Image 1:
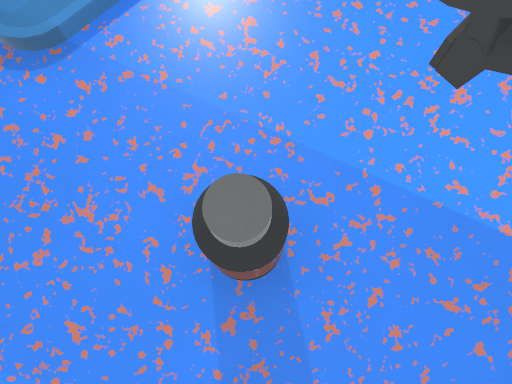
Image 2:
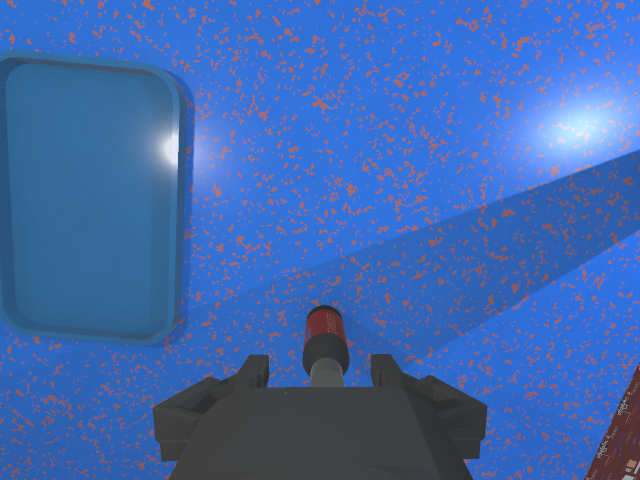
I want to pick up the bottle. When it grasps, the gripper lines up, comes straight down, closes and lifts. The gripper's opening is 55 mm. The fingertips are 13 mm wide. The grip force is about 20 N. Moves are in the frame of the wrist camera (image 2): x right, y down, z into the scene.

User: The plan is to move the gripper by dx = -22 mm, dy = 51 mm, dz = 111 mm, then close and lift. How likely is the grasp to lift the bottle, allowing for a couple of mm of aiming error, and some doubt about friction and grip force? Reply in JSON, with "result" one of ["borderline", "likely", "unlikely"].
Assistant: {"result": "unlikely"}

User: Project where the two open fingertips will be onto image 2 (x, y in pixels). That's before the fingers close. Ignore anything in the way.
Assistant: (265, 372) and (326, 371)

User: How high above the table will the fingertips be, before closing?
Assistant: 105 mm

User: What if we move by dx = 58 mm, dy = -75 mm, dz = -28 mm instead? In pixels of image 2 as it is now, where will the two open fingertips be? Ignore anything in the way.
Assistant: (387, 225) and (509, 224)

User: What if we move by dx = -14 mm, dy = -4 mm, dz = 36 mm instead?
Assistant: (257, 337) and (340, 336)
